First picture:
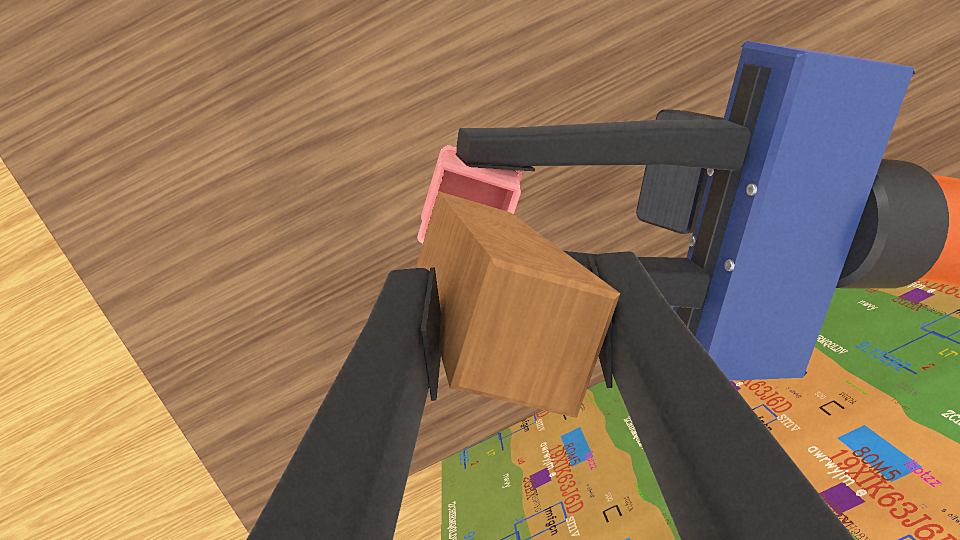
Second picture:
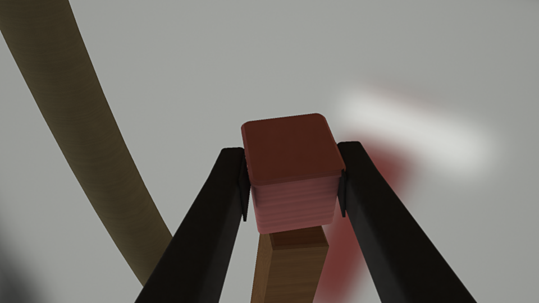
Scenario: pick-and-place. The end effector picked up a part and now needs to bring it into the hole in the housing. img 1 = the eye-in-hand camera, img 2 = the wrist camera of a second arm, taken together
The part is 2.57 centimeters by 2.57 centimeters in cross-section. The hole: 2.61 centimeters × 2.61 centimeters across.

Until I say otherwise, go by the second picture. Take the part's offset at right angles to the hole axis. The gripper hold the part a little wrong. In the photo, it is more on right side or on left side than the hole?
Right side
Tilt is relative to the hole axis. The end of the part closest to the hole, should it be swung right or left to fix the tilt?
It should be swung left.
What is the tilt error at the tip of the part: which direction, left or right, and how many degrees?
Right, 6.7°
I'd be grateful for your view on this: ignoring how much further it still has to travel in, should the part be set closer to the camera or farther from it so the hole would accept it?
closer
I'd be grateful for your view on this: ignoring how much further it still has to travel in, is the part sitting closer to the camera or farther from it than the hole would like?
farther
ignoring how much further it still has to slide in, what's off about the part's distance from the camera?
it's too far
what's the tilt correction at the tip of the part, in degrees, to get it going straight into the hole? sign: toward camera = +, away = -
+8.9°
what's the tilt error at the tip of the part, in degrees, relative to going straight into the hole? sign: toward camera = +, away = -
-8.9°
